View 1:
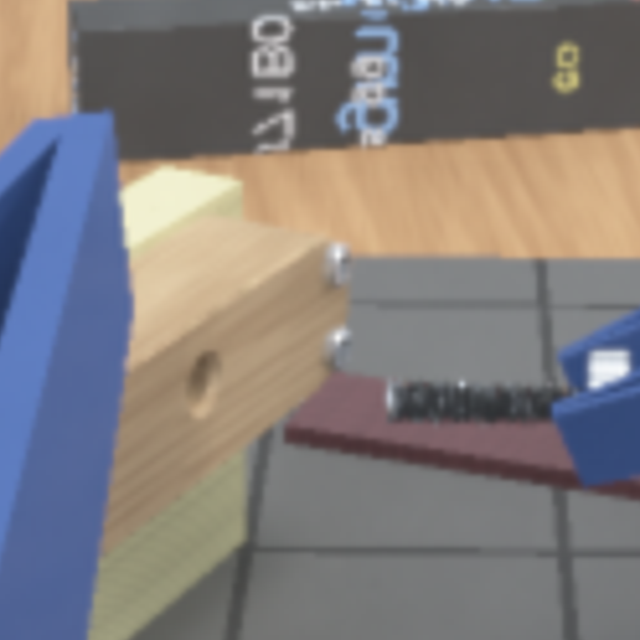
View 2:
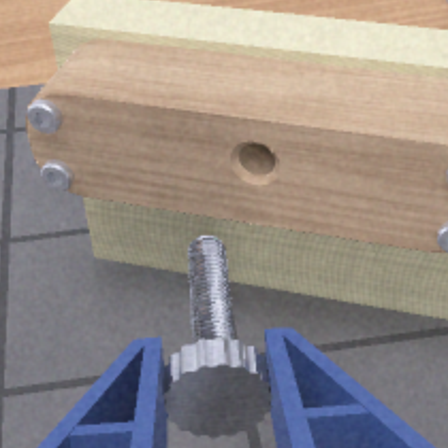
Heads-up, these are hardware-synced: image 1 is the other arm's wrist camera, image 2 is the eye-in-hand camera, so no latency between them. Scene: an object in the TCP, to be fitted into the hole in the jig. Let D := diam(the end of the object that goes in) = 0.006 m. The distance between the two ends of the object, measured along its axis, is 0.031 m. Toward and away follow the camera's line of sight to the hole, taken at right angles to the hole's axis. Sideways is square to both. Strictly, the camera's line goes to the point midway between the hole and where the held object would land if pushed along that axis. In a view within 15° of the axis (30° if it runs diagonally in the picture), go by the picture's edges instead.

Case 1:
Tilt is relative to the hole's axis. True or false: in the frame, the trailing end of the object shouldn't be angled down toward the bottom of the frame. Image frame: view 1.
False

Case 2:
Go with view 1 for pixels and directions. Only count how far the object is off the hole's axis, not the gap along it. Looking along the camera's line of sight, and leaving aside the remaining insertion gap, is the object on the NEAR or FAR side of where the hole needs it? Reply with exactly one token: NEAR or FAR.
NEAR

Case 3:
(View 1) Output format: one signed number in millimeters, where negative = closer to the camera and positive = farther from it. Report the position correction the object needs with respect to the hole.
1.2

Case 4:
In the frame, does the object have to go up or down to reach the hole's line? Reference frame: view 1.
It has to go down in the frame.

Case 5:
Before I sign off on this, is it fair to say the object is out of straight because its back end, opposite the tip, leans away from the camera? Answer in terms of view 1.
Yes

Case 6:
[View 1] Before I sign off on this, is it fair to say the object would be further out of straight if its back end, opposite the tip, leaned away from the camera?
Yes
